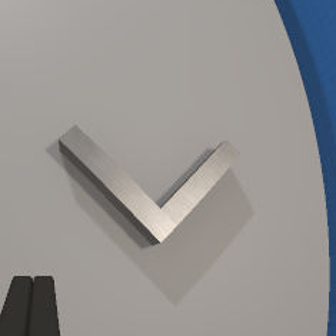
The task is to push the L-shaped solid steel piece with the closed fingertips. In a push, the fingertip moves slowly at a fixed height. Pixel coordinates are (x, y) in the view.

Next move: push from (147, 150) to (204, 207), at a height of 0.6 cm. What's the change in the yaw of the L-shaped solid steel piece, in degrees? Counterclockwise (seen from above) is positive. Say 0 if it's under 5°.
-14
